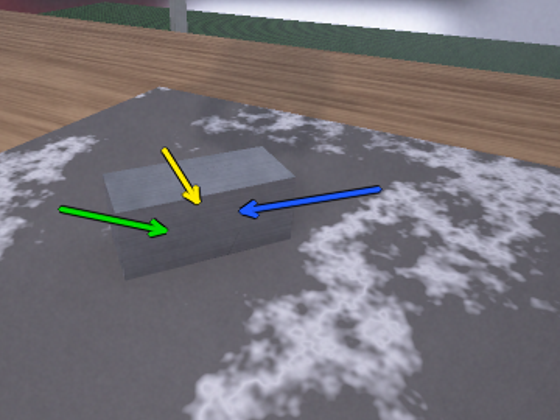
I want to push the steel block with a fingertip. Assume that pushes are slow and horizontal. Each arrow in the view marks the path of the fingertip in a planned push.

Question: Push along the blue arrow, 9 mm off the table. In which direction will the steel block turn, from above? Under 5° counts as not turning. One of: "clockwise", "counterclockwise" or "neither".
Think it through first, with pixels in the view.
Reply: The push goes from [378, 189] to [242, 211].
In the view, it goes mostly left.
The center of mass is at [199, 207]. Projected to the push's height, it's at [199, 217].
The push's line passes through the center of mass.
Pushing left, through the center of mass, slides it with almost no turn.
Answer: neither
